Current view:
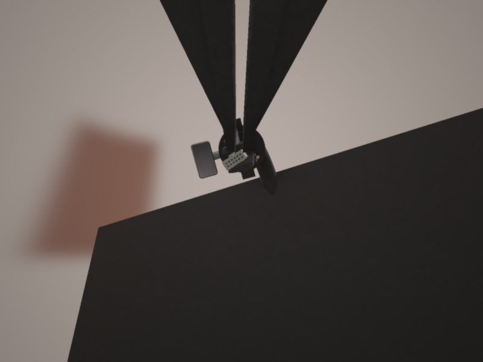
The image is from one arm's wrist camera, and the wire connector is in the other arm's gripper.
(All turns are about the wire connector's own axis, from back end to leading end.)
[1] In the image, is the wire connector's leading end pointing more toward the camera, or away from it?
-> toward
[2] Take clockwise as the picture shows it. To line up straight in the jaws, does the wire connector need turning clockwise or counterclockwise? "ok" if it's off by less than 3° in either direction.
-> clockwise
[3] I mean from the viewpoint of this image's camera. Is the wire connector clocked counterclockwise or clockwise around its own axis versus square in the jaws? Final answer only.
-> counterclockwise
